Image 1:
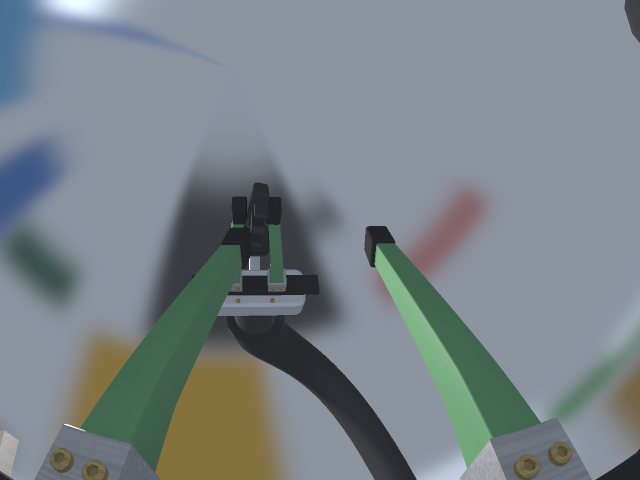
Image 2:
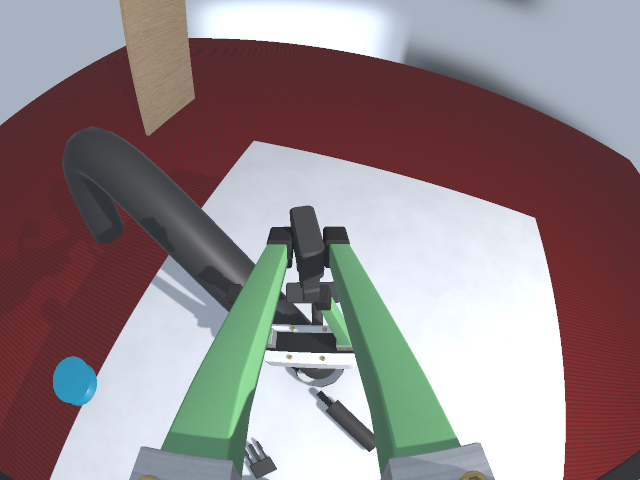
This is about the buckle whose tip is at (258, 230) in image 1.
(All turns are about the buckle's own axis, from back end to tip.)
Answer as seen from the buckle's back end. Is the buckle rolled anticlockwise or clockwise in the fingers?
Anticlockwise
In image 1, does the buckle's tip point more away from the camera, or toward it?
Toward
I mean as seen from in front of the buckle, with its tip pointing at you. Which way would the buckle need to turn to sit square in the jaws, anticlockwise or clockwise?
Anticlockwise
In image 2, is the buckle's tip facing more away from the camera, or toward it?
Away
